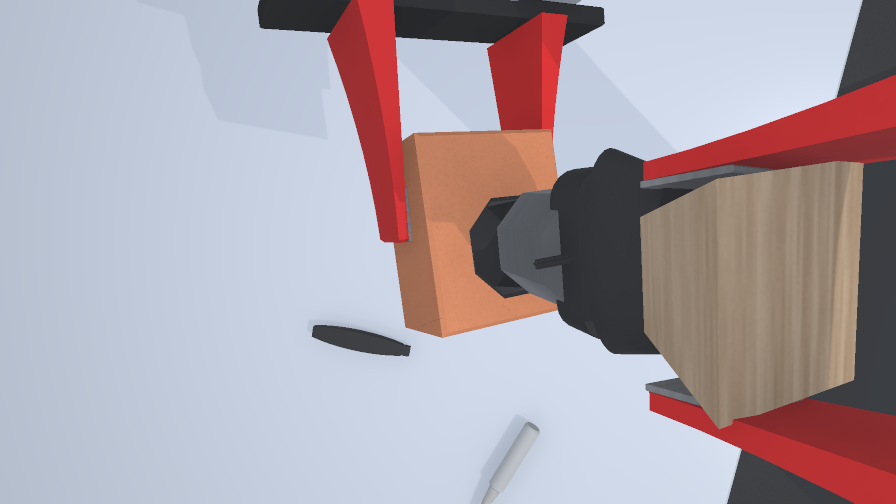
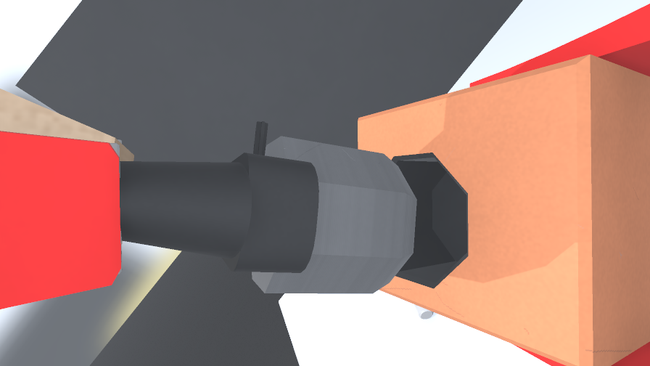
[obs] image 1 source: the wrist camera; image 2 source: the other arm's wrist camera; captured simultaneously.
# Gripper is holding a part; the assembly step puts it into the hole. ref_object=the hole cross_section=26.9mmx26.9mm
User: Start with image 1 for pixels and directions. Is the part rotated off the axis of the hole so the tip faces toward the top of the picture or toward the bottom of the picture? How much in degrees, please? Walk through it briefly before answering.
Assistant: Tip at (536, 239)
50 mm back along its center line: (688, 269)
If it were straight, that would be at (711, 221)
The difference has a component of 45.3 px toward the bottom of the picture
At about 5.74 px/mm, that's 45.3 / 5.74 = 7.9 mm
Its tail end leans asin(7.9 / 50) = 9° that way, so its tip points toward the top of the picture
Final answer: 9 deg up
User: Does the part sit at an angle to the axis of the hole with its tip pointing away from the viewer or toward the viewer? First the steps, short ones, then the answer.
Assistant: Tip at (536, 239)
50 mm back along its center line: (688, 269)
If it were straight, that would be at (711, 221)
The difference has a component of 22.5 px toward the viewer
At about 3.81 px/mm, that's 22.5 / 3.81 = 5.9 mm
Its tail end leans asin(5.9 / 50) = 7° that way, so its tip points away from the viewer
Final answer: away
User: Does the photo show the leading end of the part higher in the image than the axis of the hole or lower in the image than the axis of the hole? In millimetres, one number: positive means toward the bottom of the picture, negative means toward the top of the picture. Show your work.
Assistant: Tip at (536, 239), hole at (515, 245)
Gap along the axis ≈ 10.3 mm
Pushed straight in, it lands at (514, 241)
Its miss has a component of 4.3 px toward the top of the picture
Scale that way ≈ 3.45 px/mm
Offset = 4.3 / 3.45 = 1.2 mm
Final answer: -1.2
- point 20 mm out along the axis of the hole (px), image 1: (560, 241)
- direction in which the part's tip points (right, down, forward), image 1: [-0.33, -0.13, 0.93]
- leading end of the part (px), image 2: (380, 222)
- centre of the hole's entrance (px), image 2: (412, 218)
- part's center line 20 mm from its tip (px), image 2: (289, 214)
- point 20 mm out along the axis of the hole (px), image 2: (338, 224)
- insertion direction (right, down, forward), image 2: [0.86, -0.01, 0.50]
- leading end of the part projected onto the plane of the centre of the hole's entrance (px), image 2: (416, 219)
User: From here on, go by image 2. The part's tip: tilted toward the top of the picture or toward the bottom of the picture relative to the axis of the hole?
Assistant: down
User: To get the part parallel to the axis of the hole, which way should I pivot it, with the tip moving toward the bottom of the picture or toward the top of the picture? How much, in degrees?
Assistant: 8 deg up
